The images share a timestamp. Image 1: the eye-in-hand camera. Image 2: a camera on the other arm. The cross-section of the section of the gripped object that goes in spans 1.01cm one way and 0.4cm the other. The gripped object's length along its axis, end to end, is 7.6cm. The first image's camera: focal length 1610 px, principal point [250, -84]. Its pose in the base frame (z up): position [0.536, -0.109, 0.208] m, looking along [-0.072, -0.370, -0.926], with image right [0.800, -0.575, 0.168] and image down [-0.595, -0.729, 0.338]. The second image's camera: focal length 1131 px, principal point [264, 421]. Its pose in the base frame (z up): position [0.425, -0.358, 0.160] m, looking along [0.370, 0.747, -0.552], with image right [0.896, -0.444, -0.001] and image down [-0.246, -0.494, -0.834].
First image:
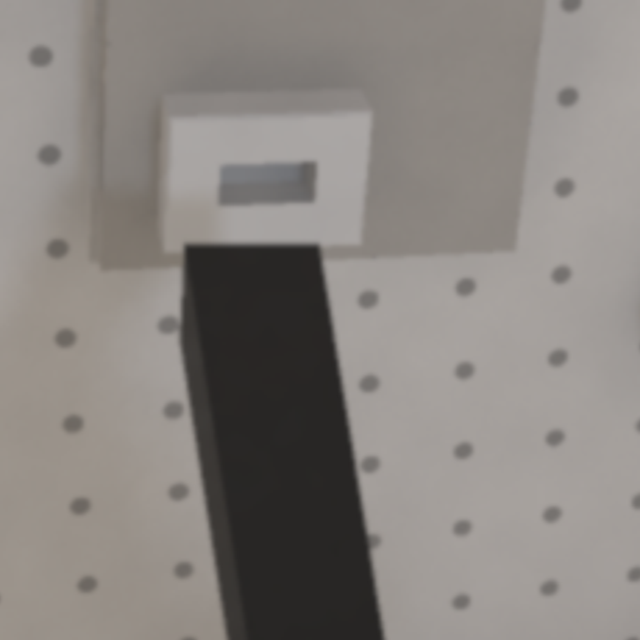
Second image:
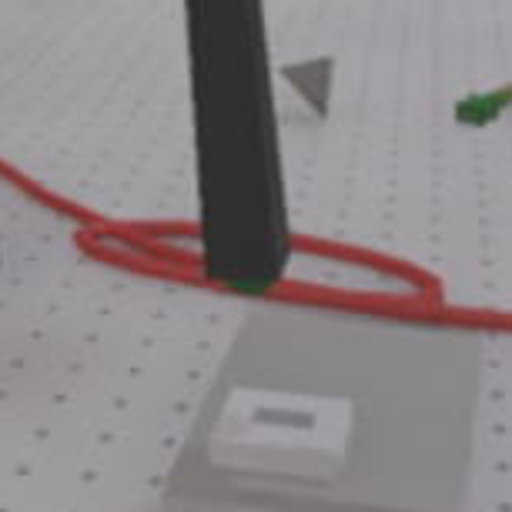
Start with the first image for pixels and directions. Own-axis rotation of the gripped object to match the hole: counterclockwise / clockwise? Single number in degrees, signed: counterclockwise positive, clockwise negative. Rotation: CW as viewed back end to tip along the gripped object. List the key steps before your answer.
Across its tip, its midline runs from [220, 262] to [267, 261]
Matched to the hole, that would run from [220, 262] to [267, 261]
So it's rolled about 0°
Answer: 0

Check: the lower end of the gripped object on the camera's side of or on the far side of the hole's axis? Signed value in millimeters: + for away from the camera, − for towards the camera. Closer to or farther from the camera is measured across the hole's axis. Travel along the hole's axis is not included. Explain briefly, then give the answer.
The first image: tip at [244, 262], hole at [267, 184]
The second image: tip at [251, 292], hole at [283, 417]
Let g be the gap along the axis, d the offset away from the first image's camera, and s the offset to the right in the first image
s ≈ -5.2 mm
In the first image it looks 6.5 mm out along the axis: 0.52 g + 0.86 d + 0.02 s = 6.5
In the second image it looks 22.3 mm out along the axis: 0.84 g - 0.54 d + 0.08 s = 22.3
Solving: g = 23.0 mm, d = -6.2 mm
Answer: -6.2

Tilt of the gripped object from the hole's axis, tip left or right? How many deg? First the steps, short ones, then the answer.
Tip at [244, 262]
30 mm back along its center line: [276, 465]
If it were straight, that would be at [302, 452]
The difference has a component of 28.2 px left
At about 11.88 px/mm, that's 28.2 / 11.88 = 2.4 mm
Its back end leans asin(2.4 / 30) = 5° that way, so its tip points right
Answer: 5° right

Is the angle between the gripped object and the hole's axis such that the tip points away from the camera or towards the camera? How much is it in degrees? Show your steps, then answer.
Tip at [244, 262]
30 mm back along its center line: [276, 465]
If it were straight, that would be at [302, 452]
The difference has a component of 3.8 px away from the camera
At about 9.54 px/mm, that's 3.8 / 9.54 = 0.4 mm
Its back end leans asin(0.4 / 30) = 1° that way, so its tip points towards the camera
Answer: 1° towards

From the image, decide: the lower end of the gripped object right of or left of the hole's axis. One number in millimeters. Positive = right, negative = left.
-5.2

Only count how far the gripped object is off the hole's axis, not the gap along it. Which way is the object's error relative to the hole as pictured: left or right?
Left
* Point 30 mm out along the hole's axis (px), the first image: [321, 332]
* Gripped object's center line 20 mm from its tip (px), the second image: [241, 187]
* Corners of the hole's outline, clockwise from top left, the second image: [256, 406], [316, 413], [311, 429], [250, 422]
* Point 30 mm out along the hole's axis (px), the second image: [285, 271]
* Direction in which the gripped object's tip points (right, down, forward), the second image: [0.08, 0.82, 0.57]
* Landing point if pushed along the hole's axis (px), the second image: [252, 401]
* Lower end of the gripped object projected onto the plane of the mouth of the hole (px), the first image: [211, 154]
